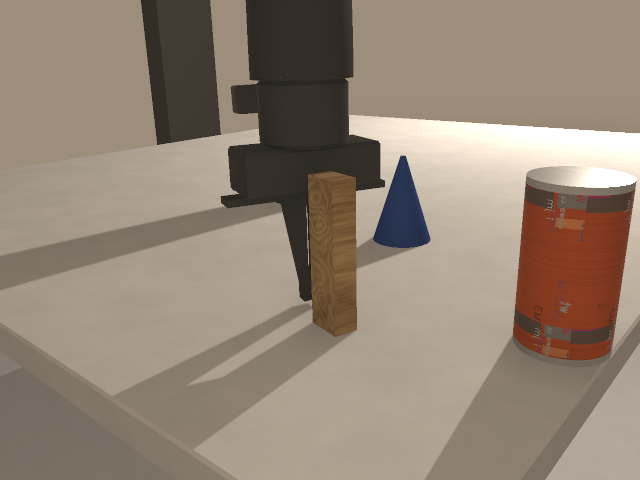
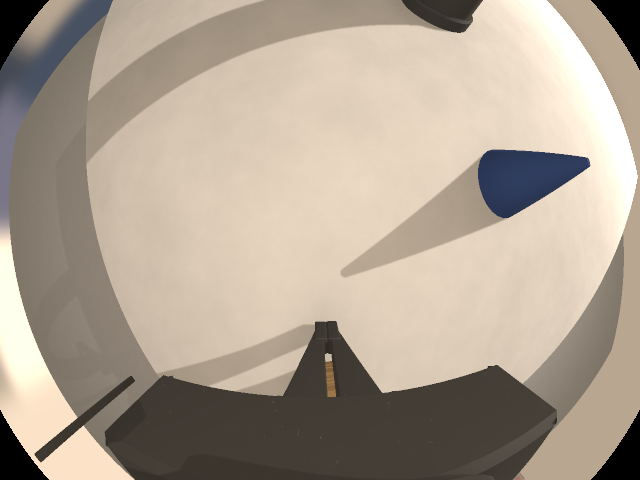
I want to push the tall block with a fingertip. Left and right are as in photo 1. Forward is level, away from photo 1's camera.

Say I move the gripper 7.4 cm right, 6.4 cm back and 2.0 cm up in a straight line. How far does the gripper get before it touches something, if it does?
About 1.0 cm
